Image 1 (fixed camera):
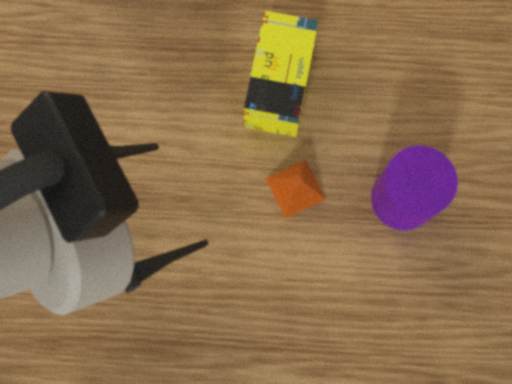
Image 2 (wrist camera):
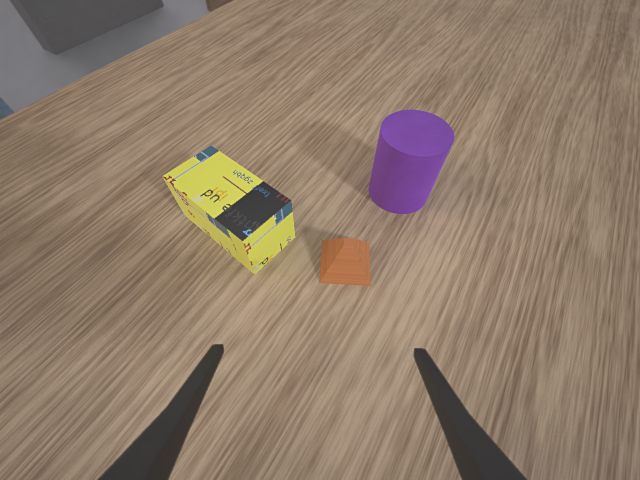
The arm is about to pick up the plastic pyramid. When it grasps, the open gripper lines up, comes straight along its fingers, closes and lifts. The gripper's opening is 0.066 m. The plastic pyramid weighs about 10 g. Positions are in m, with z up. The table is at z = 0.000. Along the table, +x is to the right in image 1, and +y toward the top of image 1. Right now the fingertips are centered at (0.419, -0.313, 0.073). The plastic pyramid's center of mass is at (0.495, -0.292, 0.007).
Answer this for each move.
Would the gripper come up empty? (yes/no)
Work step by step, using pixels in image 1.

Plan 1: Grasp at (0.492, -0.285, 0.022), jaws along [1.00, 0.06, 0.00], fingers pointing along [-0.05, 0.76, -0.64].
Open fingertips: (247, 175) and (340, 169)
Their height above the table: 0.022 m
Way in: clear.
The fingers overlap it by 0.007 m from their tips.
They meet a corner or a slope.
That's too steep for friction to hold.
Answer: yes
